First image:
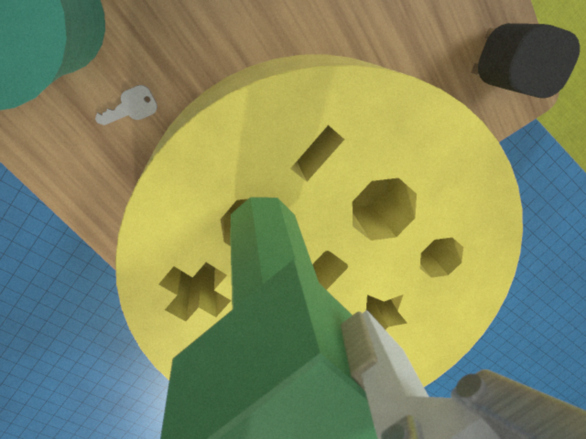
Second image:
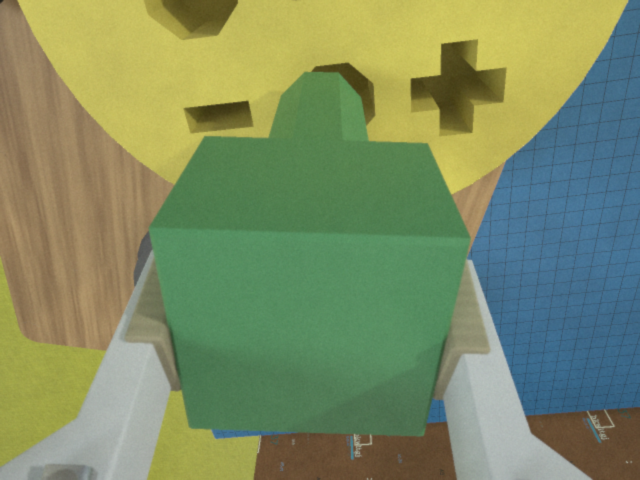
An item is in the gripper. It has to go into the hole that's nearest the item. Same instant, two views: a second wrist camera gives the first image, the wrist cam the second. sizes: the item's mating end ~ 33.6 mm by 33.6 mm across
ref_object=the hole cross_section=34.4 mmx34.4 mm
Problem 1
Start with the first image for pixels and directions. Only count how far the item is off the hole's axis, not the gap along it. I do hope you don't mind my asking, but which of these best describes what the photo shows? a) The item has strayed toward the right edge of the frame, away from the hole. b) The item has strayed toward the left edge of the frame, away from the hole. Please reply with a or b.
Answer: a
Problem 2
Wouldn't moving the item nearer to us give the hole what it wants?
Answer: No
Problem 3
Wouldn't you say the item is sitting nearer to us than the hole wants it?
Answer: Yes
